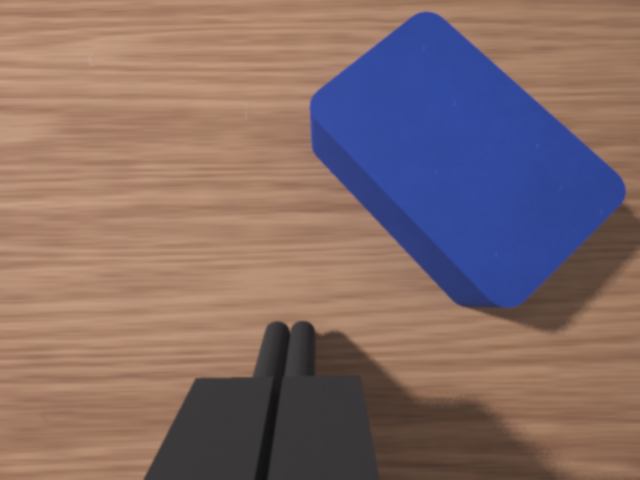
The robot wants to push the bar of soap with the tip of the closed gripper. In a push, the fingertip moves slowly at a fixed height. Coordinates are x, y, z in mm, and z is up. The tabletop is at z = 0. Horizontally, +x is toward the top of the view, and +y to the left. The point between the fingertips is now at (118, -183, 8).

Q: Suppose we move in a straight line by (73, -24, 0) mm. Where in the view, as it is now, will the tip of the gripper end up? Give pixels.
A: (357, 141)

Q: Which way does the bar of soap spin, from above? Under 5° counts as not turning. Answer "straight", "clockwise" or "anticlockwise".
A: clockwise
